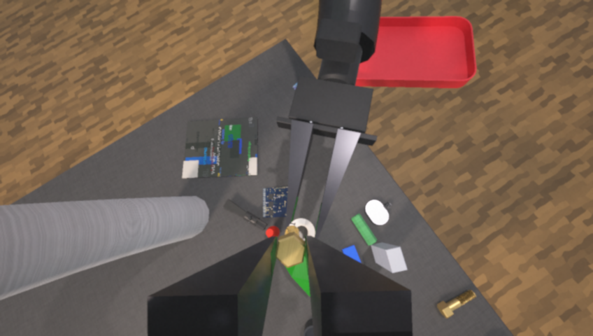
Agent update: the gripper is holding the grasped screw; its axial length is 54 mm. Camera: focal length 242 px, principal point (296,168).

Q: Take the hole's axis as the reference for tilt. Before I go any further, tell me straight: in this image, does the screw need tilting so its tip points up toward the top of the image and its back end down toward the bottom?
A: No
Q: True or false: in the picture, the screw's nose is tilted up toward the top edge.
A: True
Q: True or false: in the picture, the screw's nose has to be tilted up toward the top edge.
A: False
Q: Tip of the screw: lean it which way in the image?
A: Right
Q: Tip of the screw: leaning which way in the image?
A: Left
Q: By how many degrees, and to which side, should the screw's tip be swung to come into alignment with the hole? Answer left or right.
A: 3 degrees, right
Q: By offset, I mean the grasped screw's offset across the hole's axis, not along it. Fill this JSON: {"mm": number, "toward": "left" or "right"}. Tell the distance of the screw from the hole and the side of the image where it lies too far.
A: {"mm": 7.4, "toward": "left"}
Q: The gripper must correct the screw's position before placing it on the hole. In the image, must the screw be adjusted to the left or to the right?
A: To the right
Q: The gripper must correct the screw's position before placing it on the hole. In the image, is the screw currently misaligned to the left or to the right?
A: To the left
